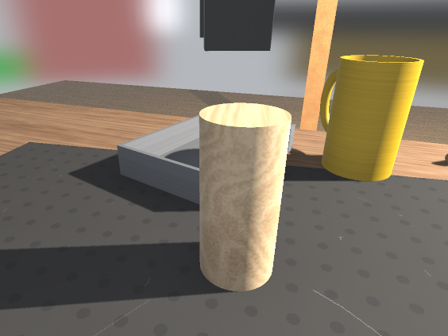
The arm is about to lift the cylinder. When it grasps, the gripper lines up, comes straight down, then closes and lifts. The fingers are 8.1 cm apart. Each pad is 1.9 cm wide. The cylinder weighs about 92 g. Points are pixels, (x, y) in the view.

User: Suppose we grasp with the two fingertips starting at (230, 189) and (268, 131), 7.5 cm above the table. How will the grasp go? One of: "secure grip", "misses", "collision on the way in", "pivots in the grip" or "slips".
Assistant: secure grip
